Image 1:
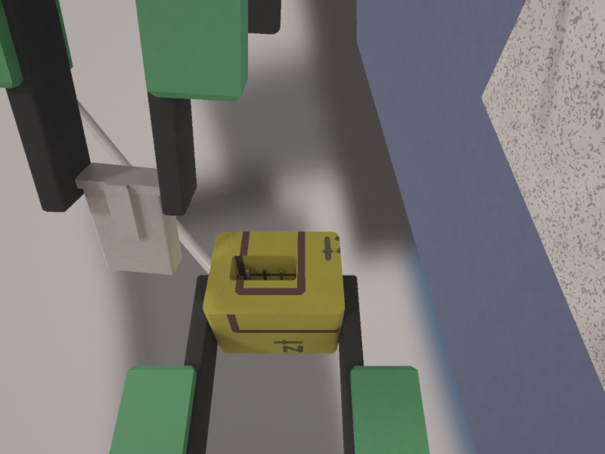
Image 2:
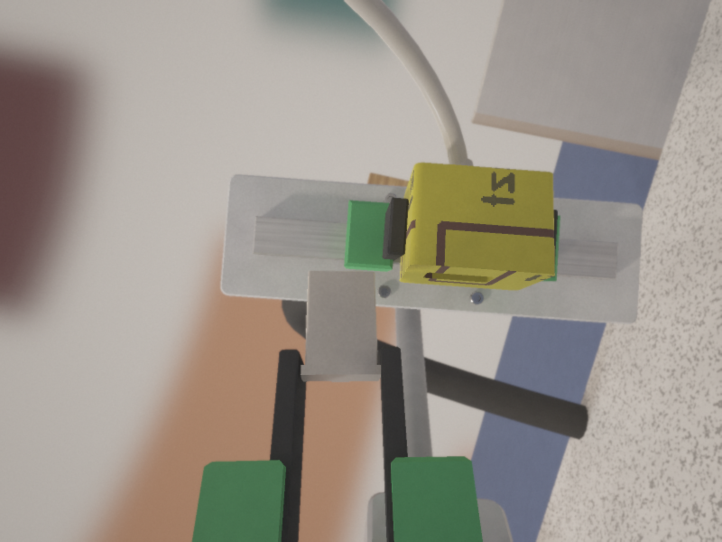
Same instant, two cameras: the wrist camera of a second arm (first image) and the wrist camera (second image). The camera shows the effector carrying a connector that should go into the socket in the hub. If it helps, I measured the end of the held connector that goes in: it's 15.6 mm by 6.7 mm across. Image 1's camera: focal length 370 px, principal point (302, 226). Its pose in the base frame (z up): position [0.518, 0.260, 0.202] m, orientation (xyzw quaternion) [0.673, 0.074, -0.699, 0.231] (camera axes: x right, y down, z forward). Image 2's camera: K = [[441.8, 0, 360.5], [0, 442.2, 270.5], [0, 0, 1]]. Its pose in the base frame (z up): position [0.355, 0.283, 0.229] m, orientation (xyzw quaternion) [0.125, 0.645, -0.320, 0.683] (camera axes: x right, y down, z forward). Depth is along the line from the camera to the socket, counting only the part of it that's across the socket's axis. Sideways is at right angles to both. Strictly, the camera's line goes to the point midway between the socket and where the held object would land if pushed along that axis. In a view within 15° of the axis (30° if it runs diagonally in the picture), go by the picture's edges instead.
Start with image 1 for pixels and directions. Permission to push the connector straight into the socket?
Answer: Not yet. Swing the connector's back end 10° to the left and 11° toward the viewer, pivoting on its leading end. Roll it 3° anticlockwise, as seen from its back end. Shift the connector 0.0254 m to the right and 0.0120 m toward the viewer. Then push it straight in.

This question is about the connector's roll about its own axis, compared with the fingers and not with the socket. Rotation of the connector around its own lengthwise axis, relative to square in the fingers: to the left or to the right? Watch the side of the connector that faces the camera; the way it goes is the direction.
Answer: left
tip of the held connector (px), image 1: (146, 263)
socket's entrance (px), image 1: (263, 267)
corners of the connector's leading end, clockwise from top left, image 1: (119, 251), (182, 257), (174, 276), (107, 270)
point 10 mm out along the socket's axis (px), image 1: (260, 242)
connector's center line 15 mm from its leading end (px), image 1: (134, 212)
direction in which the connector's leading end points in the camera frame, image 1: [-0.08, 0.80, 0.60]
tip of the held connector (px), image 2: (341, 276)
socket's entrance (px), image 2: (458, 277)
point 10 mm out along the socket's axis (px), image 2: (456, 319)
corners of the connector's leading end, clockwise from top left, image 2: (308, 269), (375, 270), (372, 282), (308, 281)
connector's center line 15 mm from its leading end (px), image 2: (341, 336)
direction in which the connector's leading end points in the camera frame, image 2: [-0.02, -0.91, 0.42]
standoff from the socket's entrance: 0.0018 m
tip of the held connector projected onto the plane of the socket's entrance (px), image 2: (341, 269)
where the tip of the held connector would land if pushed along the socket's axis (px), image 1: (148, 267)
